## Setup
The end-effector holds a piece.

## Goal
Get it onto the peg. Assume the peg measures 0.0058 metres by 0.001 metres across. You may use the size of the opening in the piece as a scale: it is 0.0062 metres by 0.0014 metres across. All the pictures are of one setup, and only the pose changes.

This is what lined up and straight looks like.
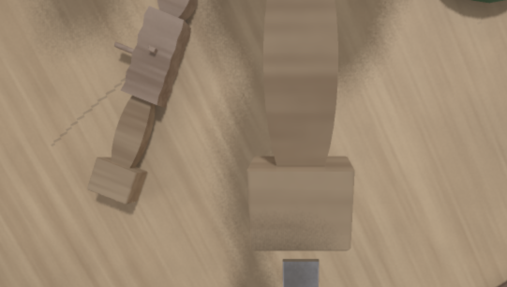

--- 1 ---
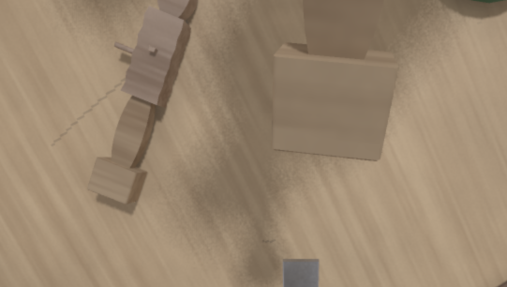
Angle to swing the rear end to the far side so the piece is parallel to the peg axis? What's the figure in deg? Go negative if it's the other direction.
13

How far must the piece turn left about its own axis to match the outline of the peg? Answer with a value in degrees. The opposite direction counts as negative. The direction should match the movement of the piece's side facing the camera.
-6

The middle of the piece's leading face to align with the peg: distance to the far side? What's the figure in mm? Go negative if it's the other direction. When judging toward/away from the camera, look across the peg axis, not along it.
-0.1

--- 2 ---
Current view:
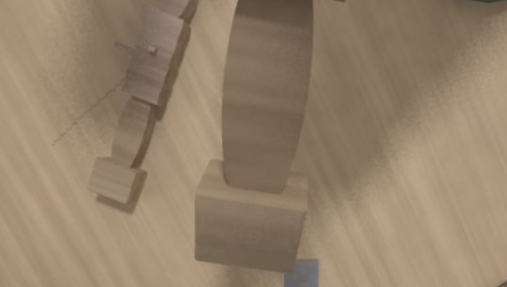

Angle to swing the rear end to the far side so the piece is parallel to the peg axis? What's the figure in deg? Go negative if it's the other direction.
16

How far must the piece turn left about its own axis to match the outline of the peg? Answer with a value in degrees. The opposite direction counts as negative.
0
